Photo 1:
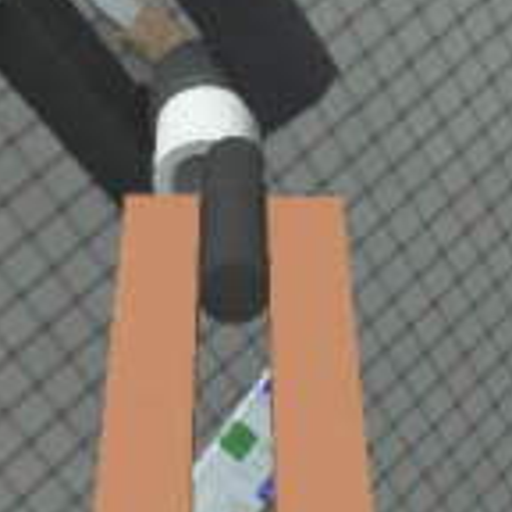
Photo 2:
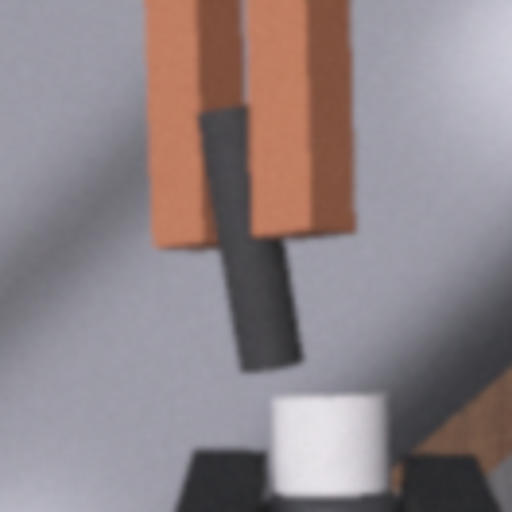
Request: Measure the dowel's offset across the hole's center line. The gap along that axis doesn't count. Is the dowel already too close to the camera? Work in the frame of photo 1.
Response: Yes

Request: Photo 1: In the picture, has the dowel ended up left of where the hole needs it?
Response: No

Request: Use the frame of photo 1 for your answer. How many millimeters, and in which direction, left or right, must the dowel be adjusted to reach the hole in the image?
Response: 4.1 mm, left

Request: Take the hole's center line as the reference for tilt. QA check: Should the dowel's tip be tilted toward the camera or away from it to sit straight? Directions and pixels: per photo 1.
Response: The tip should be tilted 12° toward the camera.

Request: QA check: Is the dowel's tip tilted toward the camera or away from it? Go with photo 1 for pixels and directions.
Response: The tip is tilted 12° away from the camera.
